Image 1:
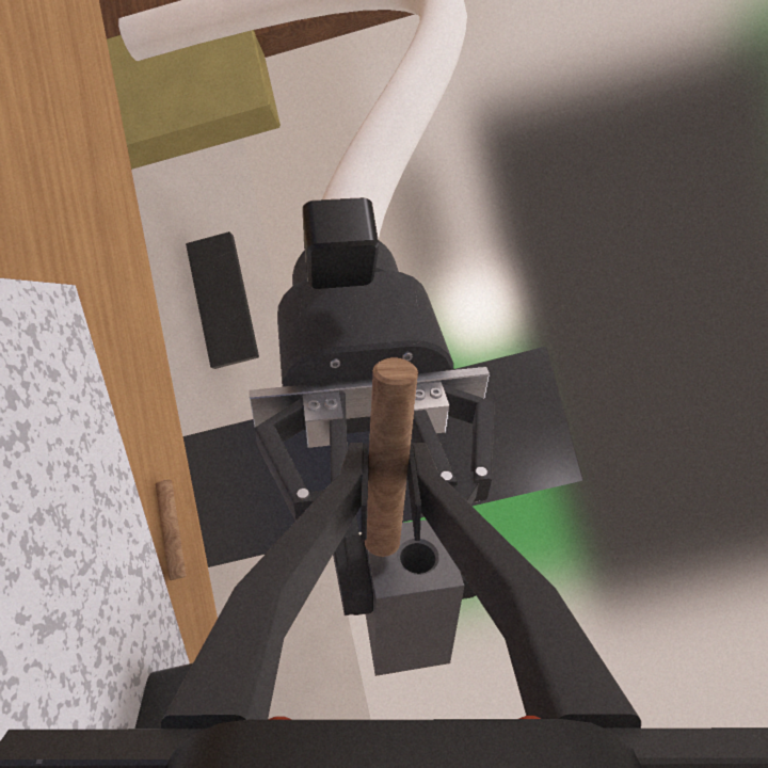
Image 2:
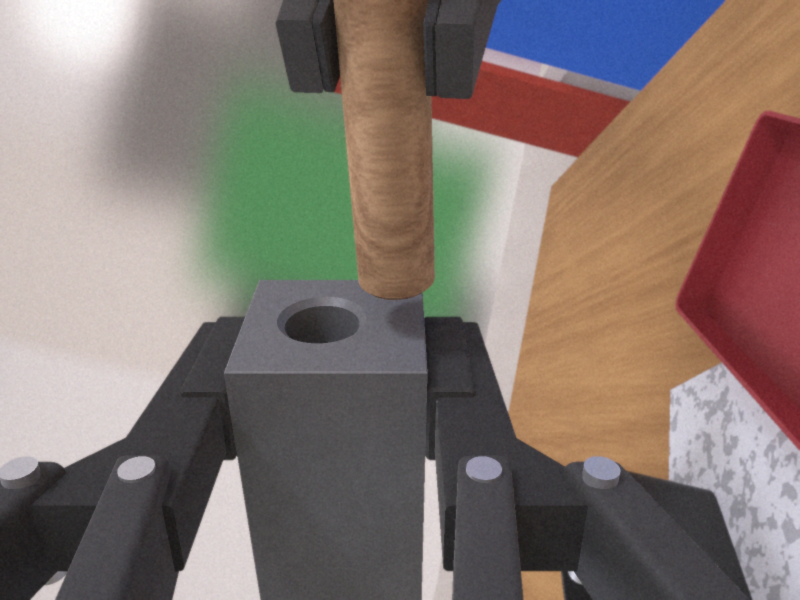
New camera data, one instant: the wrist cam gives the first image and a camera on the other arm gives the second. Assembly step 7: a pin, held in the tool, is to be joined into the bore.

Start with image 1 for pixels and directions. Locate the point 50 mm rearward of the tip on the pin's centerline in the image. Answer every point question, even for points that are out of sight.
(390,439)
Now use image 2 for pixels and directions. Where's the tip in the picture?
(396,283)
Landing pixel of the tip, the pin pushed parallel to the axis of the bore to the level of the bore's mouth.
(396,324)
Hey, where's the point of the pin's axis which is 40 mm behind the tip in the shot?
(383,26)
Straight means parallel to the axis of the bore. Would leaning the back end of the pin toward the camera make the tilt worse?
Yes
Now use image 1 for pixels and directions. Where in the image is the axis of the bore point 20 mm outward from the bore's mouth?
(420,521)
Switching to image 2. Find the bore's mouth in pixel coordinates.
(321,318)
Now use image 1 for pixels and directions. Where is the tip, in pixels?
(382,543)
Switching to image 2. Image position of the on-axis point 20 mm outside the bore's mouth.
(314,211)
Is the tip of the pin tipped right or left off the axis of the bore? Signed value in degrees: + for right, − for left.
3
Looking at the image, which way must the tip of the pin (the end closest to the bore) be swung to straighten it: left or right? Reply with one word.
left
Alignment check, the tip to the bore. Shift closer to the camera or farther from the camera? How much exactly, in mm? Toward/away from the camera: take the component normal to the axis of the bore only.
Farther, 2.7 mm
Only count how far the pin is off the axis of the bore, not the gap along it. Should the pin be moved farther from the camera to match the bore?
Yes
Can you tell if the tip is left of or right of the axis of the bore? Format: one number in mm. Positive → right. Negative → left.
12.9
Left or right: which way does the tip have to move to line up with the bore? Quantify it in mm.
Left, 12.9 mm
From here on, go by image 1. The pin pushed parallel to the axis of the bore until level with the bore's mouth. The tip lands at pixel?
(381,556)
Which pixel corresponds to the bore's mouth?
(417,556)
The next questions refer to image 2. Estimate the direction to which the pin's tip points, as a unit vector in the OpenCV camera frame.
[0.04, 0.84, 0.53]
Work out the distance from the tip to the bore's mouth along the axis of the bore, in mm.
8.0 mm
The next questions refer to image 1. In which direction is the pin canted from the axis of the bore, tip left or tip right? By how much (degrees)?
Left, 2°
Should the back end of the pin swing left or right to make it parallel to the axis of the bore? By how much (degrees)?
Left, 2°
